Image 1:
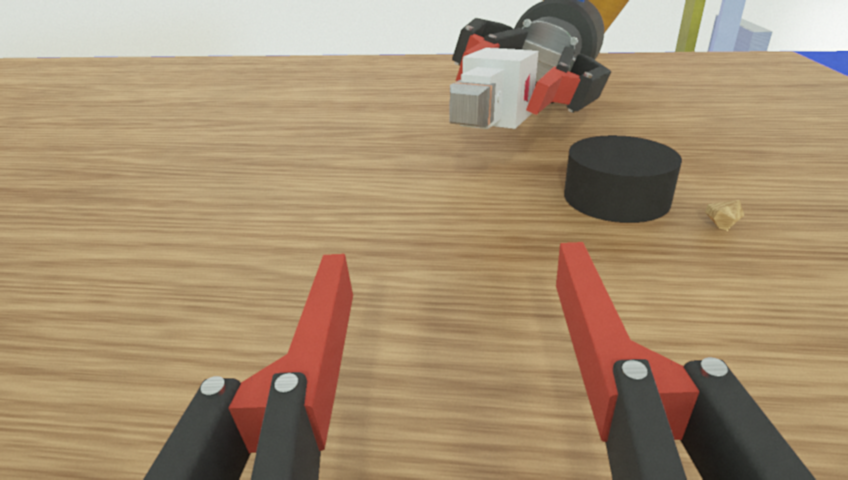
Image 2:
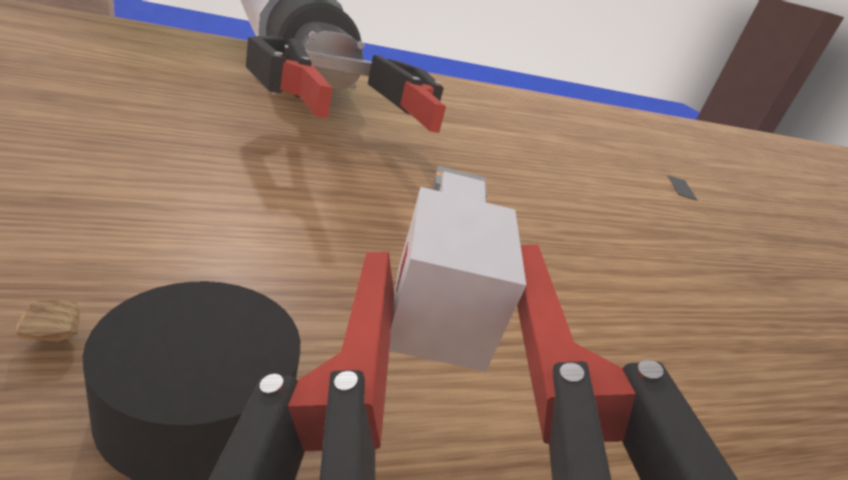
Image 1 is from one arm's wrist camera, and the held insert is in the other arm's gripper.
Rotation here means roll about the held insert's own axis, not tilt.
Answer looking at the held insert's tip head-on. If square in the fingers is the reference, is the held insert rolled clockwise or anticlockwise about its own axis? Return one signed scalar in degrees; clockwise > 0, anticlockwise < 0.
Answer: -17
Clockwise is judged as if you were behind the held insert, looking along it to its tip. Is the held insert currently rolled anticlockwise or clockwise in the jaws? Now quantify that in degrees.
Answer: clockwise, 17 degrees
